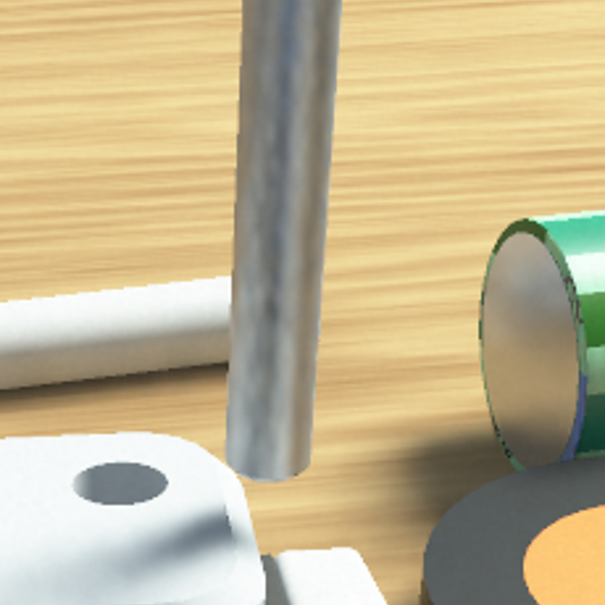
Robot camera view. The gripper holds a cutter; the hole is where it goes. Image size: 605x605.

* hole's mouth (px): [119, 483]
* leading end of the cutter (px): [267, 466]
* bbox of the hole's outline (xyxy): [71, 461, 167, 505]
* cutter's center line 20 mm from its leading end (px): [285, 133]
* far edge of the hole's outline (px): [121, 461]
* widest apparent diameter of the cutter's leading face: 68 px
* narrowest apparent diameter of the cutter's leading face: 33 px
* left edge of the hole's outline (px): [71, 483]
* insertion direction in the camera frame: [0.02, 0.83, 0.56]
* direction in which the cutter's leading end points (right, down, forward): [-0.01, 0.81, 0.59]
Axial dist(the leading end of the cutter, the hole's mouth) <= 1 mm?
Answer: no
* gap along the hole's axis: 3 mm
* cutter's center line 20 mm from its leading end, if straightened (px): [273, 128]
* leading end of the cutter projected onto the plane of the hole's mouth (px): [266, 511]
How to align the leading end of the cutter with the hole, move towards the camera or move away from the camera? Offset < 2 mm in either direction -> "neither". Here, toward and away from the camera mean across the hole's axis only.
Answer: away
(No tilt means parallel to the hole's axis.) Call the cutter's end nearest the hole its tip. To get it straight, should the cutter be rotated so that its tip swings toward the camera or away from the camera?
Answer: Toward the camera
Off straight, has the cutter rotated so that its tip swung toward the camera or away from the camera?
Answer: Away from the camera
